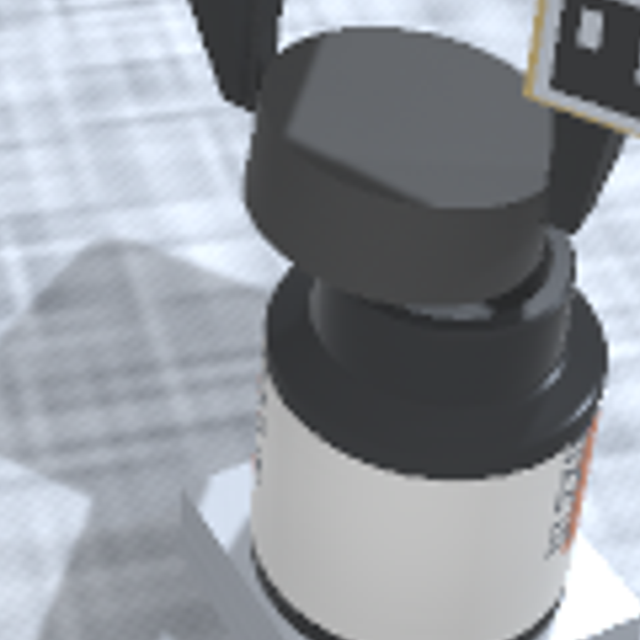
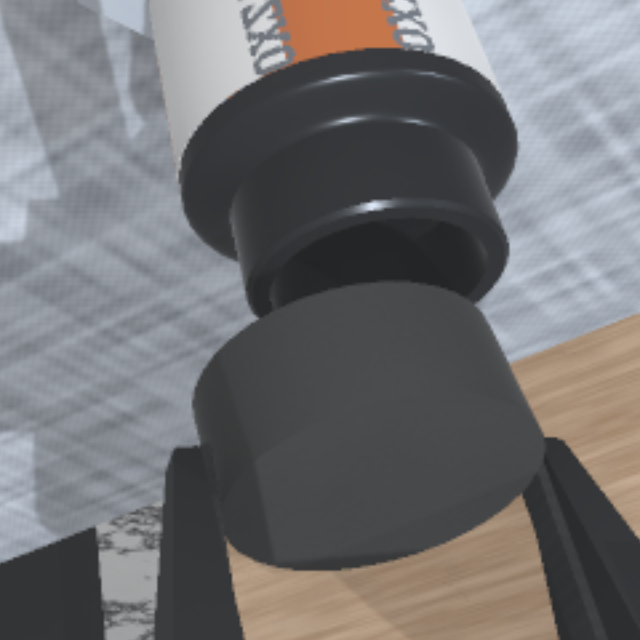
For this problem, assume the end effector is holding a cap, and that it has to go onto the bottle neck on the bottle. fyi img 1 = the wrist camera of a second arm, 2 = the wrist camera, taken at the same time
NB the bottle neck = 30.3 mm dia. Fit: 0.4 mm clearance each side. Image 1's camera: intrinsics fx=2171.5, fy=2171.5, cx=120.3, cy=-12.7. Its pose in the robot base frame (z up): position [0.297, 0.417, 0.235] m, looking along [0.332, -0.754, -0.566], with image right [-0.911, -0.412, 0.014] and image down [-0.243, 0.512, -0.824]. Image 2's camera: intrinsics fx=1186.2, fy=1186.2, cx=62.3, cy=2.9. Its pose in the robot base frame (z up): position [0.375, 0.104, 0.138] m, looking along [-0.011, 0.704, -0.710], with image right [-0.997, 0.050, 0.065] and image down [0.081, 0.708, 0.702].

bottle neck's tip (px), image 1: (447, 245)
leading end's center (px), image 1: (392, 209)
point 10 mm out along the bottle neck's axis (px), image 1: (455, 179)
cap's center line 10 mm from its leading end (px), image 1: (409, 138)
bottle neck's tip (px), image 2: (377, 281)
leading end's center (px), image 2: (341, 376)
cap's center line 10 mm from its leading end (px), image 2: (371, 457)
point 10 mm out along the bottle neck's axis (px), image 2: (401, 360)
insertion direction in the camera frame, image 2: [-0.07, -0.70, 0.71]
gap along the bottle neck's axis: 8.3 mm
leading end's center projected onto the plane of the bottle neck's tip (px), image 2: (325, 312)
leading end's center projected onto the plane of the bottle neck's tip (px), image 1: (386, 263)

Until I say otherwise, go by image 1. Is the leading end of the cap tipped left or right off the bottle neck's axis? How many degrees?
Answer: 6° left

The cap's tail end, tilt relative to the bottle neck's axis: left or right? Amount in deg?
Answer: 6° right

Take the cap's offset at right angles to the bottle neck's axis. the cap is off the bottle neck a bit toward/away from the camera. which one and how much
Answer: toward, 4.6 mm

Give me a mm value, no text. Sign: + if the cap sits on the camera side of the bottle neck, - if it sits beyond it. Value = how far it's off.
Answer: 4.6

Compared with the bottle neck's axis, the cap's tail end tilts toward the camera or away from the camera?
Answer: away

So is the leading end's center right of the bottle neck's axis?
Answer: no

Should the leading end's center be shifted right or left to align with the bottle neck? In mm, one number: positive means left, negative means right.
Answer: -6.7
